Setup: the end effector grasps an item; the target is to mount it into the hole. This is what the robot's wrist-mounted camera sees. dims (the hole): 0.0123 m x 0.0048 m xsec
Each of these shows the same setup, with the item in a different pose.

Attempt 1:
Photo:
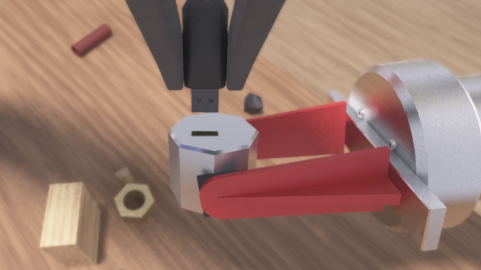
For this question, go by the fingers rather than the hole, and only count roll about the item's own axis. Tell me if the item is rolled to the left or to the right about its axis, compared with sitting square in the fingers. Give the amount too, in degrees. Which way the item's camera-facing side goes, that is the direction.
0°

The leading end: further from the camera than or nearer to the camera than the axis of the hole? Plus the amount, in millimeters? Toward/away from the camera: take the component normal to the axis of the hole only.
0.0 mm

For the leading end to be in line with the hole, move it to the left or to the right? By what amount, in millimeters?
0.0 mm

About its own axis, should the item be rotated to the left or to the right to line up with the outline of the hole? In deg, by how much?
0°

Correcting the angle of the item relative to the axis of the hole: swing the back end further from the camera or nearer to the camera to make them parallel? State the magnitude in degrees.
0°

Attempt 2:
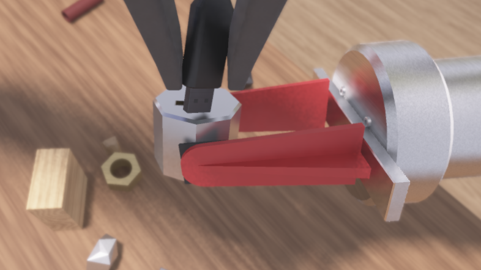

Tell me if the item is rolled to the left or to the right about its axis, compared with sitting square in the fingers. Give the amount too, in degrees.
right, 30°

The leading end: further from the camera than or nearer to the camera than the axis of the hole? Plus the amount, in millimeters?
nearer, 11.6 mm

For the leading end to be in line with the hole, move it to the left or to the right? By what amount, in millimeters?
left, 3.9 mm

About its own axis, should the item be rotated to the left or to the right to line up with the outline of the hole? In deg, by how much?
left, 30°

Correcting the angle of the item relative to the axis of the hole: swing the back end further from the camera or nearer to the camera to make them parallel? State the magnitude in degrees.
nearer, 8°
